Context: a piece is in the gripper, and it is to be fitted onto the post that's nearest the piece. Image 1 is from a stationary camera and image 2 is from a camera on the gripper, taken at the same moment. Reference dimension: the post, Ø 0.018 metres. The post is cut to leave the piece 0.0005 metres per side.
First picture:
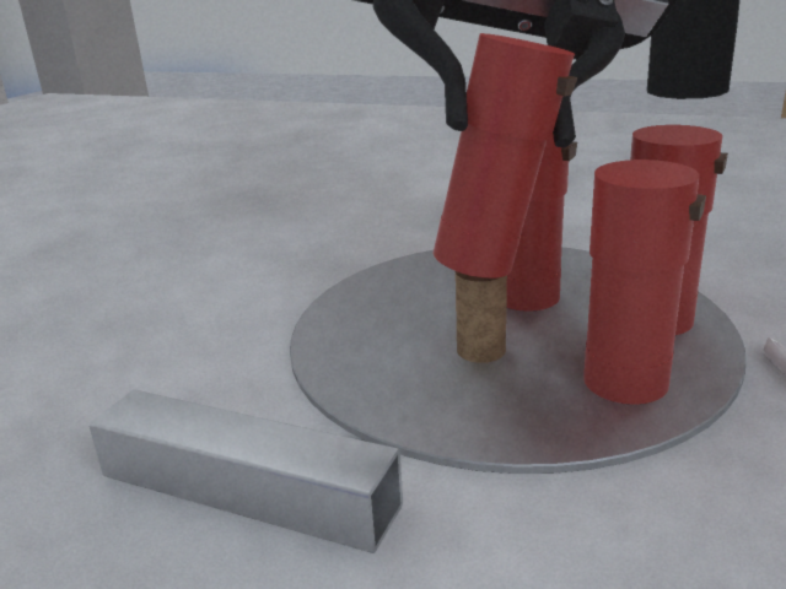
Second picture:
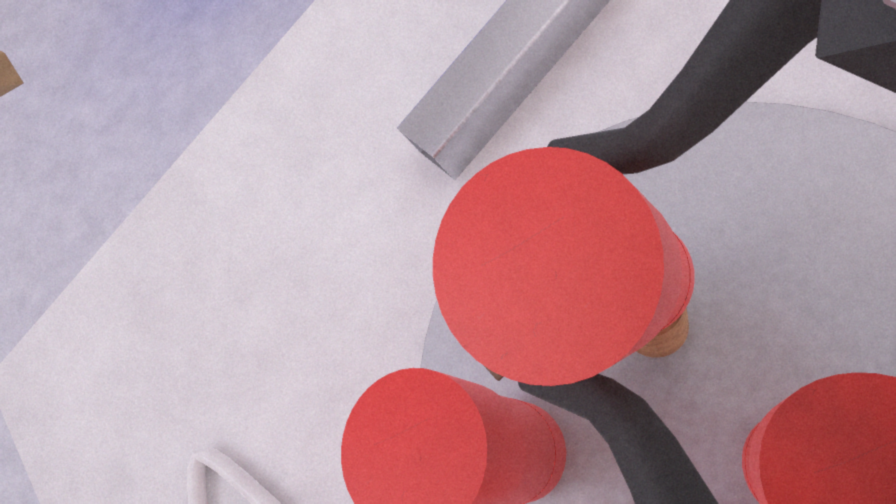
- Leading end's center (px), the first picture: (472, 261)
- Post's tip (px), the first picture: (480, 270)
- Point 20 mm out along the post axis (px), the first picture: (480, 216)
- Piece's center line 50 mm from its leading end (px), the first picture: (508, 115)
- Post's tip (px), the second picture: (643, 299)
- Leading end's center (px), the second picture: (630, 276)
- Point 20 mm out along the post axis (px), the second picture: (634, 277)
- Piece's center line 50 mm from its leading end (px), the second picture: (579, 269)
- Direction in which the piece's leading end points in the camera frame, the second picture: [0.42, 0.07, 0.90]
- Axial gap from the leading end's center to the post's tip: 5.3 mm
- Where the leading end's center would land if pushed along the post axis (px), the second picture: (632, 282)
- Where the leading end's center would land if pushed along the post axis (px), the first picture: (472, 275)
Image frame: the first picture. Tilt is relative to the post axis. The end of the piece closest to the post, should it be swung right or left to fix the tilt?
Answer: It should be swung right.
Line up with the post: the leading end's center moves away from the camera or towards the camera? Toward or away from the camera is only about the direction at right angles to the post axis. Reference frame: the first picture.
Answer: Away
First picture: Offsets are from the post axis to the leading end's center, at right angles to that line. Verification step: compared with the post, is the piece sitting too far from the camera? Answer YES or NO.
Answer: NO
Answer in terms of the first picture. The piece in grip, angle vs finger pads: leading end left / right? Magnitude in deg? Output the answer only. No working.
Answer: 0°
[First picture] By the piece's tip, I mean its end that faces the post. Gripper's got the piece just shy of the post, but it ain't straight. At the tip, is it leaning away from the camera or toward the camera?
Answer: Toward
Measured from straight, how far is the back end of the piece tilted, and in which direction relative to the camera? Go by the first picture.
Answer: 3°, away from the camera
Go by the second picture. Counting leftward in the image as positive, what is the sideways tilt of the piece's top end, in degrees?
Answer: 4°
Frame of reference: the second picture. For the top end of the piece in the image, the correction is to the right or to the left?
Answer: right
